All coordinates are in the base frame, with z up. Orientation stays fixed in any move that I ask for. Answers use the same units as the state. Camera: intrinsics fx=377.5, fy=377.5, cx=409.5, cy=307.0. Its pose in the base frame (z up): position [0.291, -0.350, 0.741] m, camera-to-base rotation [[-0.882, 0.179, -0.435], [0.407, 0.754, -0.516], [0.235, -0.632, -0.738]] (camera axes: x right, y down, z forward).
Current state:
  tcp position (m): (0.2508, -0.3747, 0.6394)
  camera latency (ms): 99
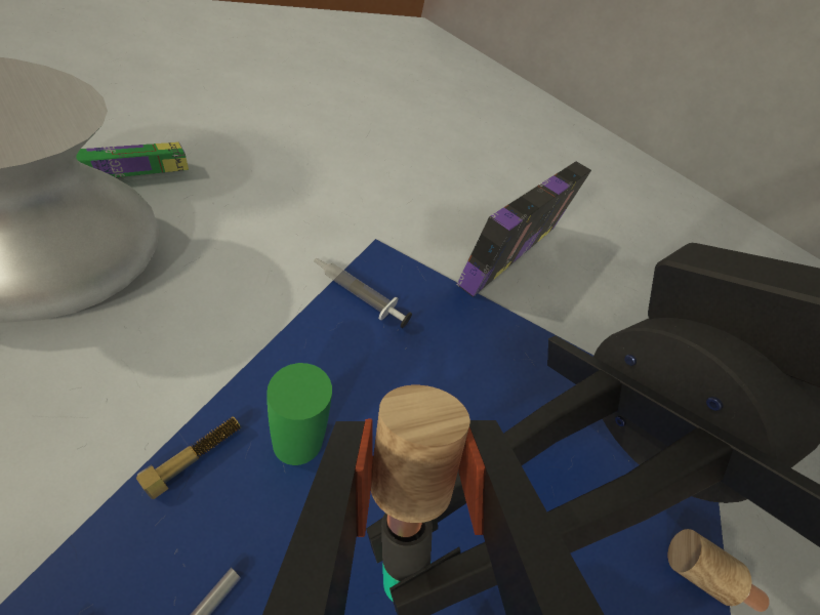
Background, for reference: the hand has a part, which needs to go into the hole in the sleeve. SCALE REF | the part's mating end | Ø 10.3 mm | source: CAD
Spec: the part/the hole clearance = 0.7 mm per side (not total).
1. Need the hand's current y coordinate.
-0.3747 m
